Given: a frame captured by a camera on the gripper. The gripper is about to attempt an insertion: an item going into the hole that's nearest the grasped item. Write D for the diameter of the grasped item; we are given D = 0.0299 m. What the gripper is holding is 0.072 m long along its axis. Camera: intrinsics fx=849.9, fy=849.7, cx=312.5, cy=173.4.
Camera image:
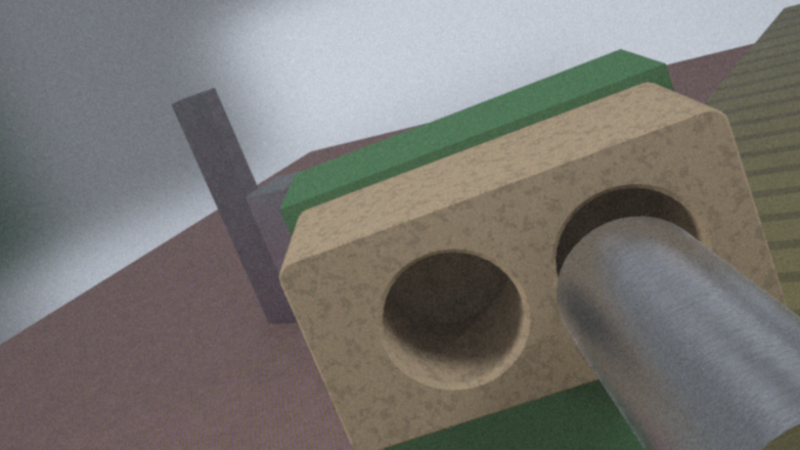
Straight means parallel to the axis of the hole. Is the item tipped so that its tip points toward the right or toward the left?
Its tip points toward the left.
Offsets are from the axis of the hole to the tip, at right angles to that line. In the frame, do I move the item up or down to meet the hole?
up
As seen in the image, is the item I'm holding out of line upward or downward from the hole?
downward
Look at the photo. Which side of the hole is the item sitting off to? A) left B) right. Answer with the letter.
A
